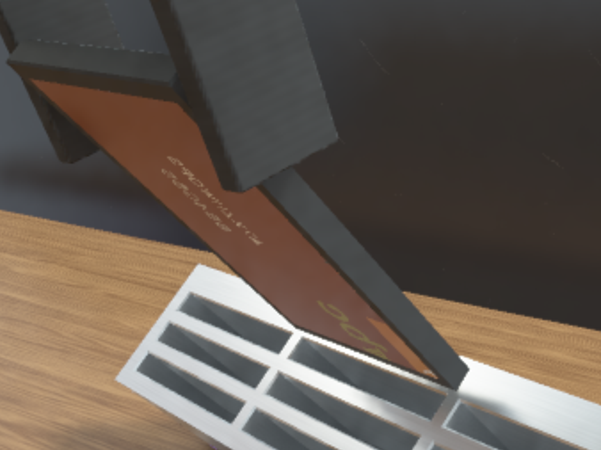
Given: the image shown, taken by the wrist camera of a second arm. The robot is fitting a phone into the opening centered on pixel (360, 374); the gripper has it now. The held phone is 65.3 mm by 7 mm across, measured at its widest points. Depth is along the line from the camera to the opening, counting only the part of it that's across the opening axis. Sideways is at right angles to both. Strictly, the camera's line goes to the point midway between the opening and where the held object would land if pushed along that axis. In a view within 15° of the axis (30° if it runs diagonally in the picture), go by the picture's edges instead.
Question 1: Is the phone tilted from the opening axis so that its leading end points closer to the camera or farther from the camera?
farther
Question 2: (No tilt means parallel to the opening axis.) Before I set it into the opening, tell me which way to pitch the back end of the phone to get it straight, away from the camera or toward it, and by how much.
Away from the camera by 4.1°
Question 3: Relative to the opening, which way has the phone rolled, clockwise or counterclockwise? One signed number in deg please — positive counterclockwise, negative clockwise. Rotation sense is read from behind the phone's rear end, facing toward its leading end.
1.3
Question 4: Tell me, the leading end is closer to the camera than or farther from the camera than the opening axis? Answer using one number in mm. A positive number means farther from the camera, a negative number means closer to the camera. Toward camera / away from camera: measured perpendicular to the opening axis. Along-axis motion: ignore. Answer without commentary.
-9.0
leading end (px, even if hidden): (377, 348)
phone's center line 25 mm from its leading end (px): (329, 300)
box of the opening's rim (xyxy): [288, 337, 445, 419]
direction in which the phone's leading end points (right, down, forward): [0.48, 0.50, 0.72]
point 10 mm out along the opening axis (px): (340, 357)
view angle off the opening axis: 48.8°
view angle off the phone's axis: 45.1°
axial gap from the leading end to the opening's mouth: 10.0 mm
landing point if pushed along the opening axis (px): (396, 366)
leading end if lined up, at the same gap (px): (340, 357)
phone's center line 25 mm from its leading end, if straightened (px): (325, 298)
